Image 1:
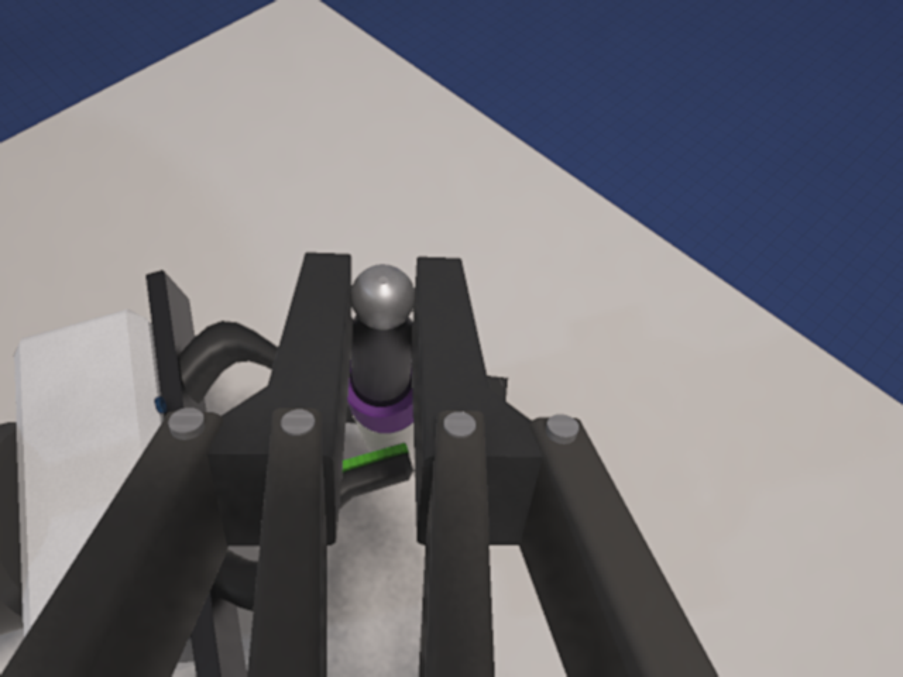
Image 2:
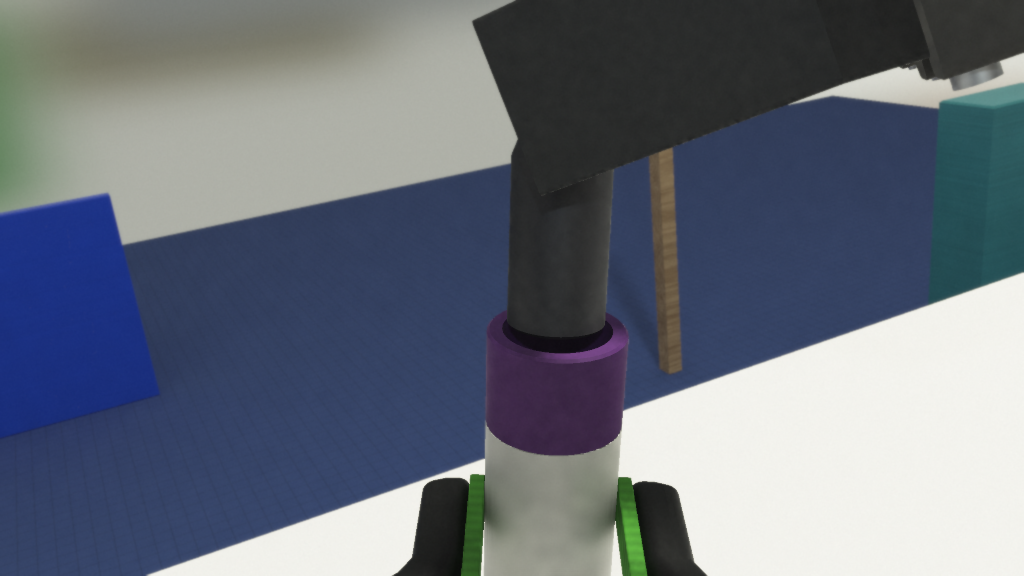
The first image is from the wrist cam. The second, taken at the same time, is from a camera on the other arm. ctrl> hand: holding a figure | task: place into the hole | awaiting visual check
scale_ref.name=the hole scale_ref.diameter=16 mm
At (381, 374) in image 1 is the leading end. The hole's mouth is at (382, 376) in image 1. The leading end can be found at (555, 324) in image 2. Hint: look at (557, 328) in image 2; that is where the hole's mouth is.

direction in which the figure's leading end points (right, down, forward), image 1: [-0.10, 0.42, 0.90]
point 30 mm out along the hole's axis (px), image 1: (368, 325)

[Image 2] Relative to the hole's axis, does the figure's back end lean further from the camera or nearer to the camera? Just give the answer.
further

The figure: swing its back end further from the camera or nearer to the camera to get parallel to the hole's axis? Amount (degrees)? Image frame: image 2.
6° nearer
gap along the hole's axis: 0.8 mm
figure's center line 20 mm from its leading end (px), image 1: (382, 340)
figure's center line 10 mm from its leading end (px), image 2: (558, 256)
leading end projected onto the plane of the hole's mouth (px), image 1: (381, 375)
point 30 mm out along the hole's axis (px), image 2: (566, 122)
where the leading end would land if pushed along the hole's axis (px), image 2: (555, 329)
